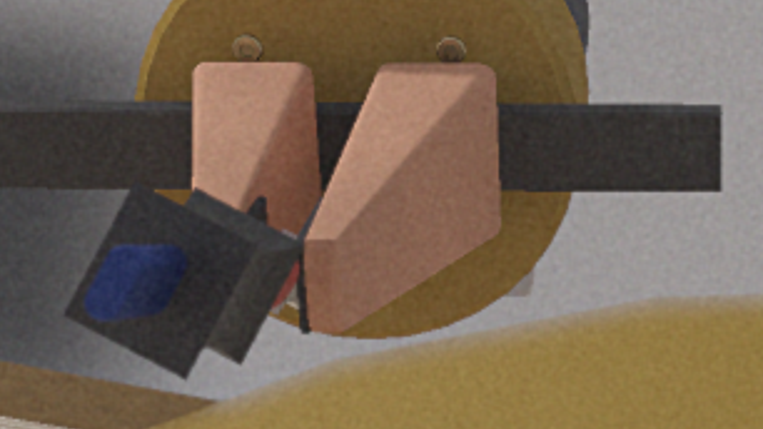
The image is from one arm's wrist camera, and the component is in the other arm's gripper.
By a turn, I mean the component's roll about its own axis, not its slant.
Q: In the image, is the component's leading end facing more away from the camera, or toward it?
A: Toward

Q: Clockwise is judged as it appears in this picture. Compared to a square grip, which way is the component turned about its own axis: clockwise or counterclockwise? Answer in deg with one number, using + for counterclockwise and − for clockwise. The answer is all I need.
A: -27
